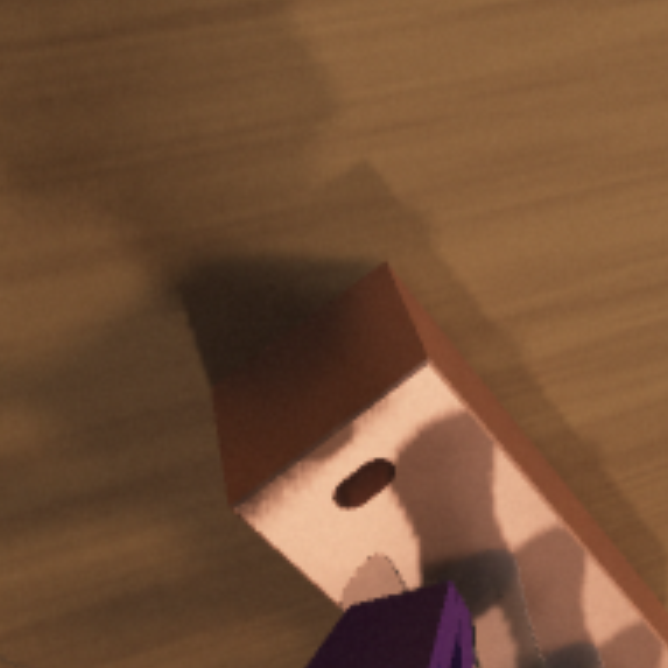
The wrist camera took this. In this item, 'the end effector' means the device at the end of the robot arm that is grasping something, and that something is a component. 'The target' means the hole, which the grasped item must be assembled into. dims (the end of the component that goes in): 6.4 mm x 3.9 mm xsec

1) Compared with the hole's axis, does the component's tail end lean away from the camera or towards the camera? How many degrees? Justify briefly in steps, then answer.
If it were straight, the component would be seen about 50° from end-on
It's seen about 35° from end-on
Its tail end leans 50 - 35 = 15° towards the camera, so its tip points away from the camera
=> towards, 15 deg
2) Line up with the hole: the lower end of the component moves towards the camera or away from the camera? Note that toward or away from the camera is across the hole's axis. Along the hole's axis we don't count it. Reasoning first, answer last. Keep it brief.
Tip at [366, 585], hole at [364, 484]
Gap along the axis ≈ 10.6 mm
Pushed straight in, it lands at [343, 503]
Its miss has a component of 9.6 px away from the camera
Scale that way ≈ 7.05 px/mm
Offset = 9.6 / 7.05 = 1.4 mm
=> towards
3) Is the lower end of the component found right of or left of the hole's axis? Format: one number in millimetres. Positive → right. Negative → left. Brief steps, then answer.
Tip at [366, 585], hole at [364, 484]
Gap along the axis ≈ 10.6 mm
Pushed straight in, it lands at [343, 503]
Its miss has a component of 25.5 px left
Scale that way ≈ 9.94 px/mm
Offset = 25.5 / 9.94 = 2.6 mm
=> -2.6
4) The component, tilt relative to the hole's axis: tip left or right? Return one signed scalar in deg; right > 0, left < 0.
-7
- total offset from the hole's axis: 2.9 mm
